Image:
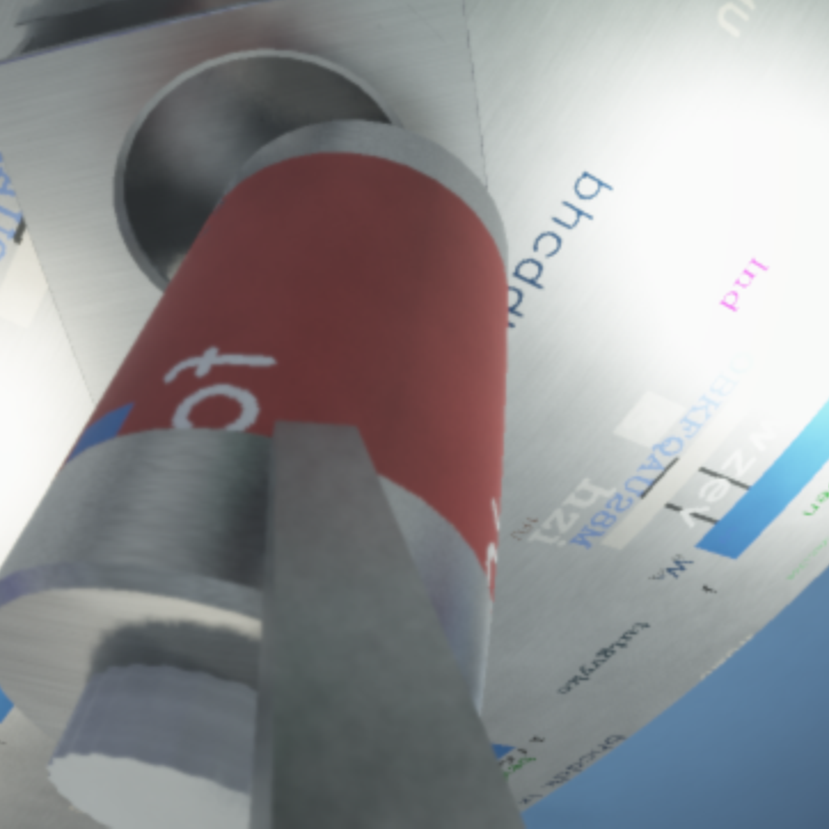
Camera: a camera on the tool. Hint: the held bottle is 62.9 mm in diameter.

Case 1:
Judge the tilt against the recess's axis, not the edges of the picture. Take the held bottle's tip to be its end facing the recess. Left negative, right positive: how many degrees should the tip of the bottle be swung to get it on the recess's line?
-17°

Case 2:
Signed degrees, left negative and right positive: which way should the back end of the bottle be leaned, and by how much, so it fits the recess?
+17°

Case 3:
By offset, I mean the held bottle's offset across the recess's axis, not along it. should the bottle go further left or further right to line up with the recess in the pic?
further left

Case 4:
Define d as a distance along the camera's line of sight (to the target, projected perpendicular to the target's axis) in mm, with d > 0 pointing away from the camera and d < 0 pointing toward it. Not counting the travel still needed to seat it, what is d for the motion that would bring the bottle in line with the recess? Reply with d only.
-10.6

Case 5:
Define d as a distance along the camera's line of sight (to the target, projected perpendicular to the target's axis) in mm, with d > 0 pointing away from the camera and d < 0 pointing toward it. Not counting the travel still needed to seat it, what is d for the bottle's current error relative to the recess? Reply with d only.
10.6

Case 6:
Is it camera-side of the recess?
No.
